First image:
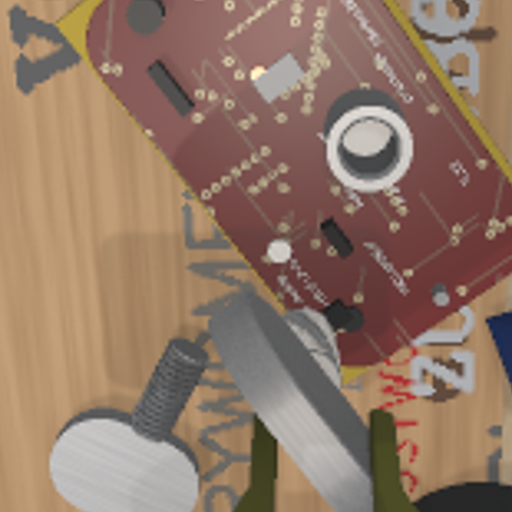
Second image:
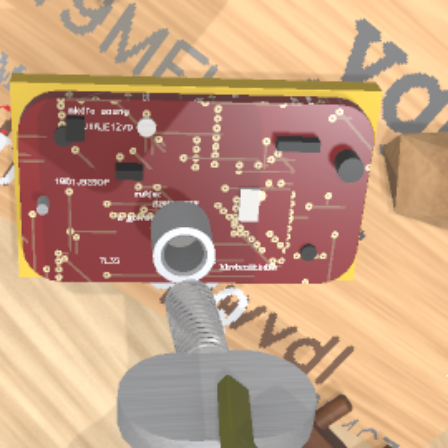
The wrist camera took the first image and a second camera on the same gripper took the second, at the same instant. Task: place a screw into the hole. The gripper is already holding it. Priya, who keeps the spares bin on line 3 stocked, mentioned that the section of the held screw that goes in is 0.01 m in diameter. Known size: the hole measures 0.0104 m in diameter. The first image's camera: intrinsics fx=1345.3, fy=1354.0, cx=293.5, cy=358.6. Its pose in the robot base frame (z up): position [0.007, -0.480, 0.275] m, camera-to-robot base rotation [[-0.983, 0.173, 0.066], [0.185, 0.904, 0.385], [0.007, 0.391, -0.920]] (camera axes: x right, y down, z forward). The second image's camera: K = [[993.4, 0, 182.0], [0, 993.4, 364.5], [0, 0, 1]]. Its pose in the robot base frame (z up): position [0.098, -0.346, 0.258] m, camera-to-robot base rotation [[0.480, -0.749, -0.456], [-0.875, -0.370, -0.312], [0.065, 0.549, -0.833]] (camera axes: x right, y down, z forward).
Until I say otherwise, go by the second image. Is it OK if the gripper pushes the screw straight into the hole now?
Not yet. Swing the screw's back end 4 degrees left and 5 degrees closer to the camera, pivoting on its tip. Shift the screw 19.7 mm farther from the camera. Then slide it straight in.

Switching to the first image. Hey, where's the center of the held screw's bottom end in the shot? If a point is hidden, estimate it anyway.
(302, 338)

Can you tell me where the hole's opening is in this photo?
(369, 149)

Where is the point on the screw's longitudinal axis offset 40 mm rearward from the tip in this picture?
(310, 429)

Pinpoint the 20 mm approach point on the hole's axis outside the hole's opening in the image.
(376, 178)

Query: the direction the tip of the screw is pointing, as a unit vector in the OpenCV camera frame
[-0.02, -0.29, 0.96]

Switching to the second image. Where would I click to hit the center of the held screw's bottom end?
(188, 299)

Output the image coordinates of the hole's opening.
(184, 255)

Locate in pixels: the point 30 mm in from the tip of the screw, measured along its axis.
(213, 394)

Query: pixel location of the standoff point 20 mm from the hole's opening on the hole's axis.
(189, 293)

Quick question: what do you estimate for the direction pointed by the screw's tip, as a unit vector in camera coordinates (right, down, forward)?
[-0.14, -0.61, 0.78]

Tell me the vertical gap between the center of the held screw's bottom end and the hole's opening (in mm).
56.8 mm

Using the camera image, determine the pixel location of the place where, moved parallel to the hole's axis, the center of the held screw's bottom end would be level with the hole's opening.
(172, 185)

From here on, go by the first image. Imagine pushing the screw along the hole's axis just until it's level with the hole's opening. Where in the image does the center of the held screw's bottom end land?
(298, 225)
